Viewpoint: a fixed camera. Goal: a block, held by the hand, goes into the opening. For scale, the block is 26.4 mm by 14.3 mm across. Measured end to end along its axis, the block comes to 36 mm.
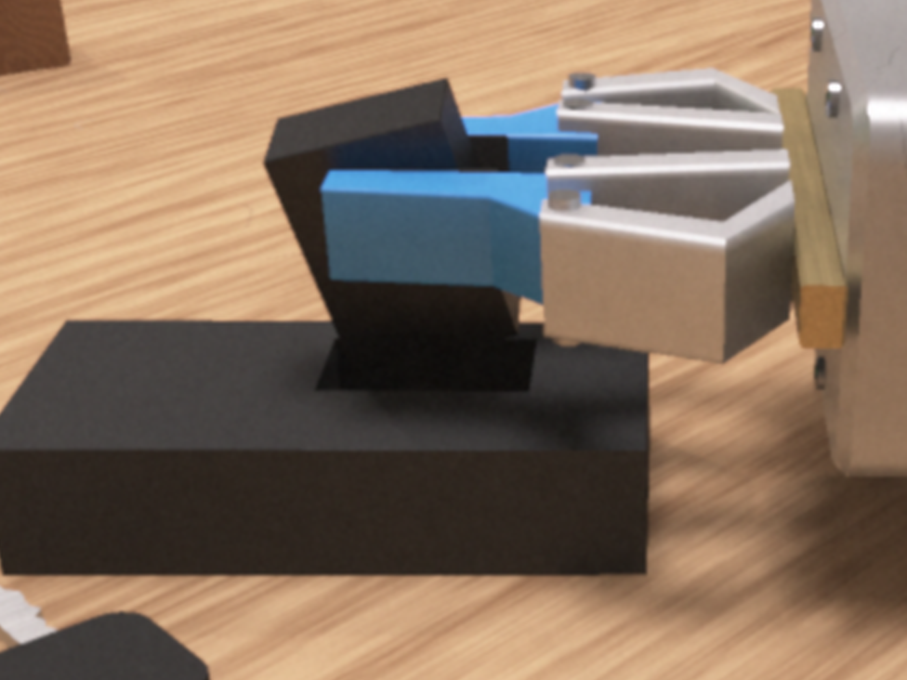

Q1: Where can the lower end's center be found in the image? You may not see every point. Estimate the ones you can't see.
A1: [439, 330]
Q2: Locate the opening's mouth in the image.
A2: [429, 363]
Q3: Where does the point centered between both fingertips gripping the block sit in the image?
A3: [344, 195]
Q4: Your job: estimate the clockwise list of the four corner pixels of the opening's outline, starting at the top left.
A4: [334, 337], [537, 338], [529, 391], [314, 390]
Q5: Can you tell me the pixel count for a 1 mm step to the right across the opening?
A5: 6.4
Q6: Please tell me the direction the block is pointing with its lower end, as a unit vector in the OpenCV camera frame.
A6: [0.22, 0.73, 0.65]
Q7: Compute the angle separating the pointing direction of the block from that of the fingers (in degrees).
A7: 105
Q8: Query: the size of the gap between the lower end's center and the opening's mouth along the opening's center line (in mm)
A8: 6
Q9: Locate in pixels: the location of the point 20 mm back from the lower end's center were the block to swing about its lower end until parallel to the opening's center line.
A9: [430, 205]
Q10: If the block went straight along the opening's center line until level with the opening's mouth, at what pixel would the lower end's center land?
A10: [442, 363]
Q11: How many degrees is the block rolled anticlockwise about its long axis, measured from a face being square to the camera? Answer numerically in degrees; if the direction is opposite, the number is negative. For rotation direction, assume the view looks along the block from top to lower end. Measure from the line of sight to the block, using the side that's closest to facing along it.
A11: -15
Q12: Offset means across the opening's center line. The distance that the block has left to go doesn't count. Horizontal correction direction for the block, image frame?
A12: left
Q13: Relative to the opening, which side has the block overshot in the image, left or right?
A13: Right
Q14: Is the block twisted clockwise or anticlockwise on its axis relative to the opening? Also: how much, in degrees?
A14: 0°
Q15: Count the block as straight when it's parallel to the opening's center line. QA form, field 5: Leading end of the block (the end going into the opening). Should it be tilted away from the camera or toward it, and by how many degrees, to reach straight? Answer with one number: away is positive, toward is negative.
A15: -7°
